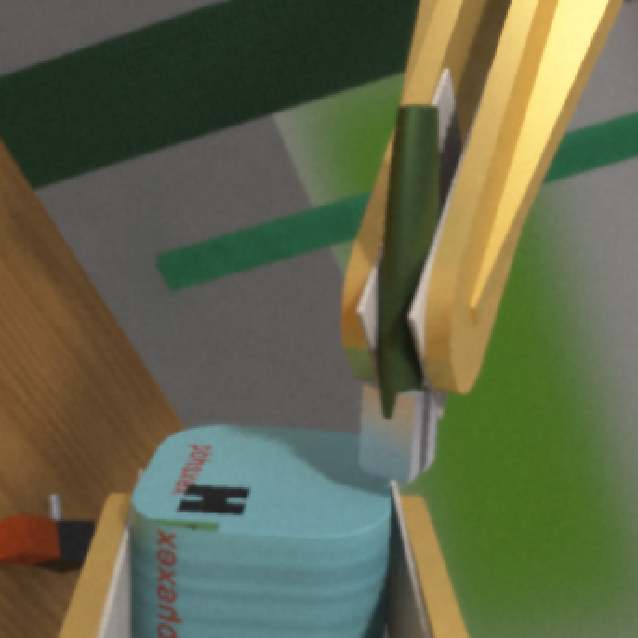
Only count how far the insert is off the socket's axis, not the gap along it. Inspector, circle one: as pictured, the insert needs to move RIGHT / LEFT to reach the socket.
Left
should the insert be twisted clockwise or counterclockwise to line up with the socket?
counterclockwise
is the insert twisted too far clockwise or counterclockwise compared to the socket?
clockwise
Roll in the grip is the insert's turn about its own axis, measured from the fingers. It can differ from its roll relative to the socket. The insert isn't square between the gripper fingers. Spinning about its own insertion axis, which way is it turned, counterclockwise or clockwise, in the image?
clockwise
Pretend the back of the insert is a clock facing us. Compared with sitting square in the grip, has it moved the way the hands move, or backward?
It has moved the way the hands move, 8°.
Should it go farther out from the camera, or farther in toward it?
Farther in toward the camera, 2.3 mm.
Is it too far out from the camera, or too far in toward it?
Too far out from the camera, 2.3 mm.
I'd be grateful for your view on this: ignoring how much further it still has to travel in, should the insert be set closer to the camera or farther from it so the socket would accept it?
closer
